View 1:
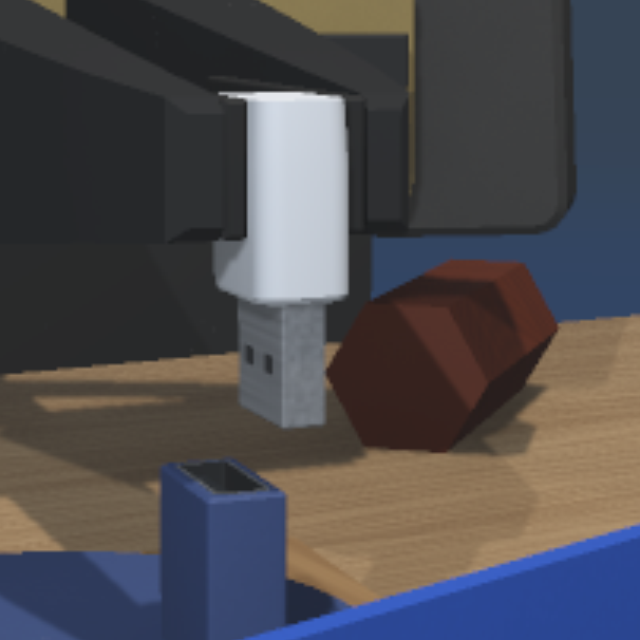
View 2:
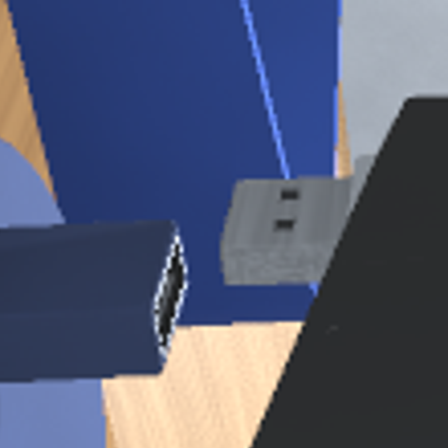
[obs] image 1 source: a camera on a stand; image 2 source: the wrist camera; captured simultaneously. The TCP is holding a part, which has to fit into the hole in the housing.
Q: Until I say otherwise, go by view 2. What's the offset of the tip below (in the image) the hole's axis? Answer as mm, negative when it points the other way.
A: -6
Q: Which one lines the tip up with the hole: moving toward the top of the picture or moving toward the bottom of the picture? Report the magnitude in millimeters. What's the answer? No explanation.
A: Down, 6 mm
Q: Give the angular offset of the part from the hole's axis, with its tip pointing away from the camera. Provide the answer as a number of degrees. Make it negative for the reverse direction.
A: 0
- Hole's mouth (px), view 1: [221, 477]
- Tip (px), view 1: [281, 415]
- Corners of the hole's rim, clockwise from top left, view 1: [178, 465], [225, 461], [267, 489], [218, 494]
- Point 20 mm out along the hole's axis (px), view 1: [221, 273]
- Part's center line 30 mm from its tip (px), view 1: [279, 106]
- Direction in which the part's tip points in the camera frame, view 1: [0.00, 0.99, 0.11]
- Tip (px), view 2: [230, 231]
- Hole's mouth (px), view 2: [170, 294]
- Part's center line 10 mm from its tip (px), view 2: [334, 227]
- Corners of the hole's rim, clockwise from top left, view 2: [177, 238], [184, 279], [163, 354], [154, 311]
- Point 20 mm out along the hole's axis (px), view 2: [377, 284]
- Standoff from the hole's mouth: 6 mm
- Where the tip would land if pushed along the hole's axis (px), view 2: [165, 234]
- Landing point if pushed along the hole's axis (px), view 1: [281, 478]
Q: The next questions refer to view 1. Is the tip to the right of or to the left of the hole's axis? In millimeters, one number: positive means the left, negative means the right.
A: -6
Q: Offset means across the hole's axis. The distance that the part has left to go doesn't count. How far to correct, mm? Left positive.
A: 6 mm
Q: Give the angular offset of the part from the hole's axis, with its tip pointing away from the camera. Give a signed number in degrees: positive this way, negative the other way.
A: 0
